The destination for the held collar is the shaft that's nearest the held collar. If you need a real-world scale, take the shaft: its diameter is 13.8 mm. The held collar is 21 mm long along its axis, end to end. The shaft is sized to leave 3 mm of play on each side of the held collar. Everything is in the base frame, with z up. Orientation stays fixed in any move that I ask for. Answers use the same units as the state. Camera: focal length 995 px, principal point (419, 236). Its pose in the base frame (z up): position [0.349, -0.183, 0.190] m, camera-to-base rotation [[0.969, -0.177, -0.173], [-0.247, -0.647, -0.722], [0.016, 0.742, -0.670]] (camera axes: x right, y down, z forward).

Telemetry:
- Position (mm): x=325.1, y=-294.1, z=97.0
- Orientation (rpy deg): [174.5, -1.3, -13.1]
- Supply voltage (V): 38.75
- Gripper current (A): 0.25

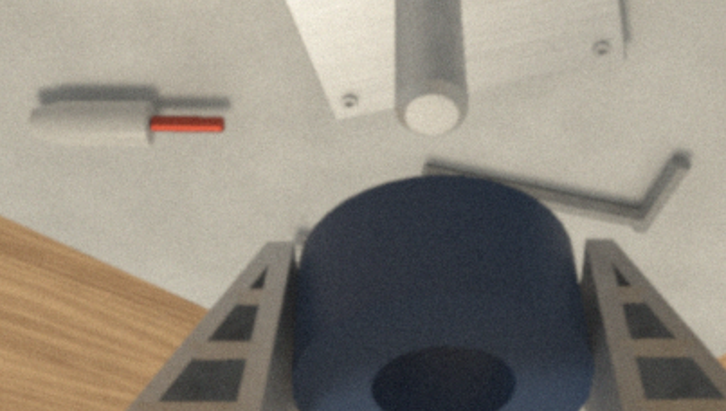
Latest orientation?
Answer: [174.5, -1.3, -13.1]
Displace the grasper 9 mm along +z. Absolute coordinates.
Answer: x=325.1, y=-294.1, z=106.0
